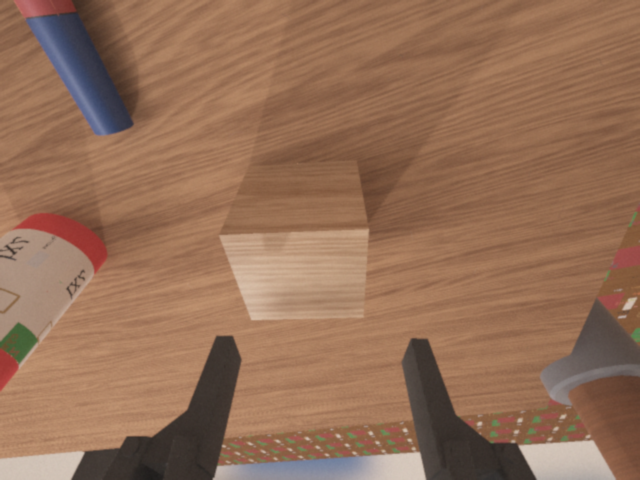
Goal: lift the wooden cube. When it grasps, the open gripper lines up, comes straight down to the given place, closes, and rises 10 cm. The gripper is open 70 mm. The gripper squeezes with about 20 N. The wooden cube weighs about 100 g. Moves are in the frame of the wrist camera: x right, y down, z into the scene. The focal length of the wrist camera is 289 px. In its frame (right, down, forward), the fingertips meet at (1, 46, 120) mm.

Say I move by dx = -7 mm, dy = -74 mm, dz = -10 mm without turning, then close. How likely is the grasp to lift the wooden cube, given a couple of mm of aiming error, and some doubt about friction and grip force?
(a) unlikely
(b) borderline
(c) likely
a
